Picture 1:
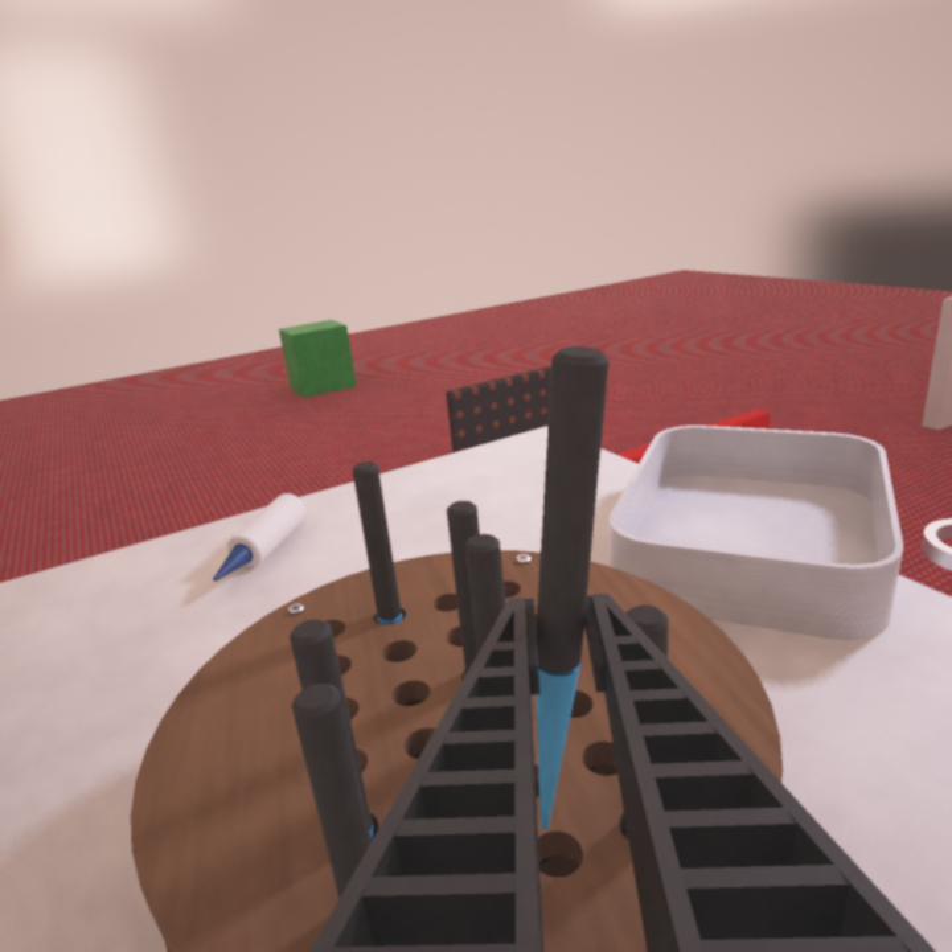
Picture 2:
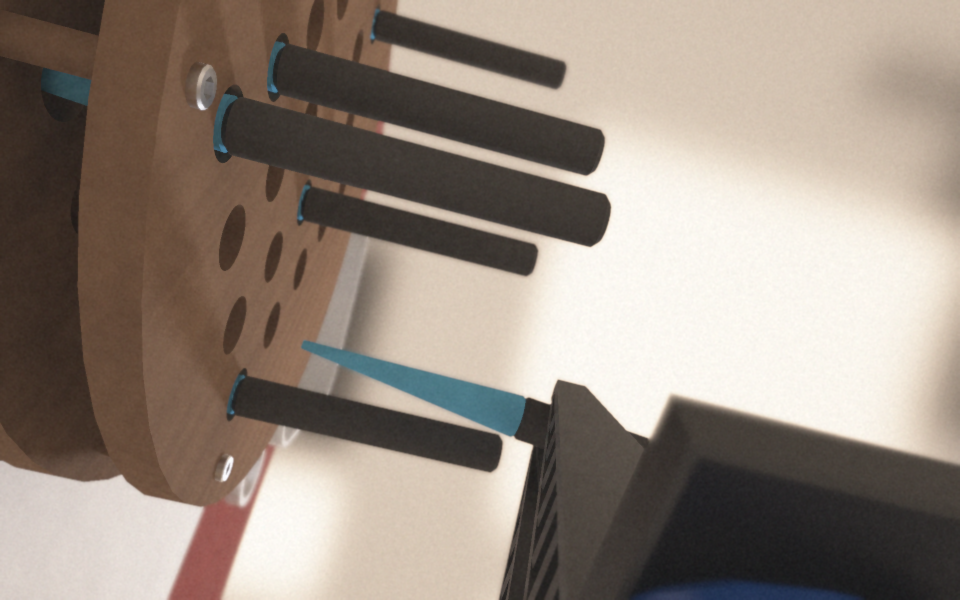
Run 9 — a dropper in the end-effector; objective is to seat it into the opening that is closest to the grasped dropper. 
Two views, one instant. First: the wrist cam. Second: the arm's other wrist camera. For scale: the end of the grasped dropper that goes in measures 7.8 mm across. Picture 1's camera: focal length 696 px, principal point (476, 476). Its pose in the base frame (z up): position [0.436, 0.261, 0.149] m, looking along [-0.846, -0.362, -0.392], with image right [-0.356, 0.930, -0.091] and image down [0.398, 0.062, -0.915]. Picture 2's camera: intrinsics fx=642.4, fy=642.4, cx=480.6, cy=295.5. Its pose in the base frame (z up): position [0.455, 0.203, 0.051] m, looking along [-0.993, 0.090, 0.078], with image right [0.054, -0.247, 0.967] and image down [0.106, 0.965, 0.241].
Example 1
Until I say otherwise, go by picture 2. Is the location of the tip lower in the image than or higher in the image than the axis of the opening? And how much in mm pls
lower, 0.5 mm
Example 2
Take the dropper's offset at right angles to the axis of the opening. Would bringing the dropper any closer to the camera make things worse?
Yes
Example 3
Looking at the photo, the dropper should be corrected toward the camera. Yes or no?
No
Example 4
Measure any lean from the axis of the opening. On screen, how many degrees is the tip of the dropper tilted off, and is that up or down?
5°, up
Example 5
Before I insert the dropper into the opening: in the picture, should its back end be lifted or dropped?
Lifted
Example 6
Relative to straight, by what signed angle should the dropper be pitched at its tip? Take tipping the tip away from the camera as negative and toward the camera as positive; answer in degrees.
-3°
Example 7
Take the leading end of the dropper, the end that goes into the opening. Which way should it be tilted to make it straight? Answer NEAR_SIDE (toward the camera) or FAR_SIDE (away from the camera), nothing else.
FAR_SIDE
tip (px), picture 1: (544, 826)
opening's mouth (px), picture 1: (556, 853)
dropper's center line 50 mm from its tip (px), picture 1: (561, 611)
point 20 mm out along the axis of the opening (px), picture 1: (552, 781)
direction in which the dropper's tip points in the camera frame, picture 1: [-0.01, 0.92, 0.40]
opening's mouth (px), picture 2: (235, 325)
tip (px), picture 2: (302, 344)
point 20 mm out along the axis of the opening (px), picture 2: (345, 351)
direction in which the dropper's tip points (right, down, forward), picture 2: [-0.94, -0.33, -0.12]
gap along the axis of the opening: 13.0 mm
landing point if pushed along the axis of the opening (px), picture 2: (227, 326)
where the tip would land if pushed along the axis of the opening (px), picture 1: (548, 872)
